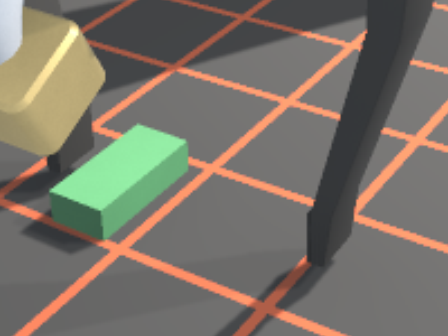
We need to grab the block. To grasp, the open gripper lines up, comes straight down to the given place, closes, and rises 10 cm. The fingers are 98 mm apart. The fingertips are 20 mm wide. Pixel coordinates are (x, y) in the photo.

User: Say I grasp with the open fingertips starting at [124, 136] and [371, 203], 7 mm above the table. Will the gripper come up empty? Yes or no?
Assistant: Yes
